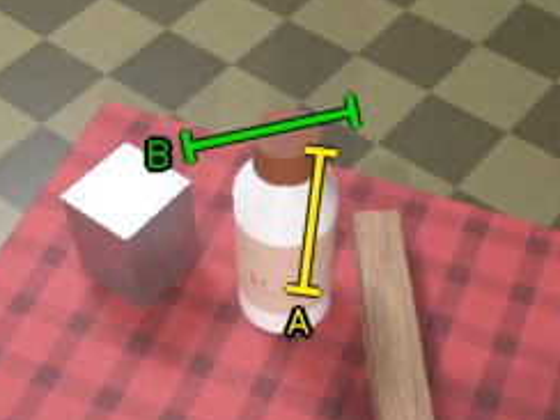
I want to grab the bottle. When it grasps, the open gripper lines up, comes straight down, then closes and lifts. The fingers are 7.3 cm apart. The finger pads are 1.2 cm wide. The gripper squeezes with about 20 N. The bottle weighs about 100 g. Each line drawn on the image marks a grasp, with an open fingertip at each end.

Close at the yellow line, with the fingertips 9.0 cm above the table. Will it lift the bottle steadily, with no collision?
No
